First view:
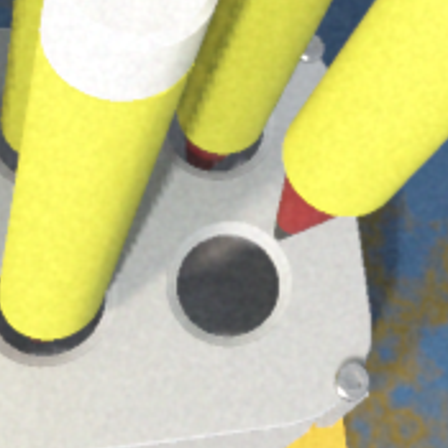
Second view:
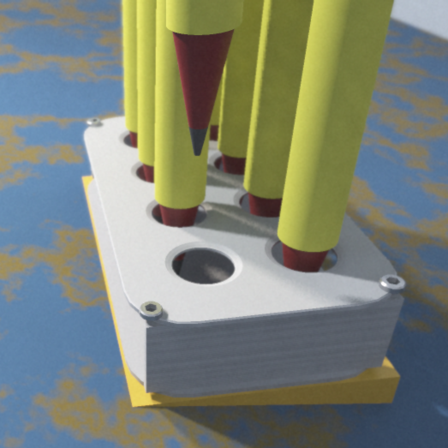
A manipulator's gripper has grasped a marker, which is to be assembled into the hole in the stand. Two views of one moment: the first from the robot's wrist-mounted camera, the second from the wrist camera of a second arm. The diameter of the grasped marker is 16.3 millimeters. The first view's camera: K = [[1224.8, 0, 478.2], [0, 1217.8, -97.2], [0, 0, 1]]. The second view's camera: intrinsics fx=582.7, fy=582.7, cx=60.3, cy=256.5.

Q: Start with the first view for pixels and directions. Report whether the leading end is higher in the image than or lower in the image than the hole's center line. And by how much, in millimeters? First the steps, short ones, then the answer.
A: Leading end at [278, 235], hole at [230, 282]
Gap along the axis ≈ 35.2 mm
Pushed straight in, it lands at [233, 303]
Its miss has a component of 20.6 px toward the bottom of the picture
Scale that way ≈ 5.76 px/mm
Offset = 20.6 / 5.76 = 3.6 mm
=> lower, 3.6 mm
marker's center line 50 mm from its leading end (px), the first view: [386, 103]
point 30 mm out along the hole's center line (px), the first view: [267, 223]
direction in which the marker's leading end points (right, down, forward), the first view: [-0.38, 0.53, 0.76]
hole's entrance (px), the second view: [203, 262]
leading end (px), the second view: [197, 154]
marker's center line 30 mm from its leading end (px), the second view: [202, 35]
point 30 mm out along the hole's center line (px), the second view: [210, 170]
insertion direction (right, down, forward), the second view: [0.08, 0.81, 0.58]
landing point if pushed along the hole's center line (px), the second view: [190, 264]
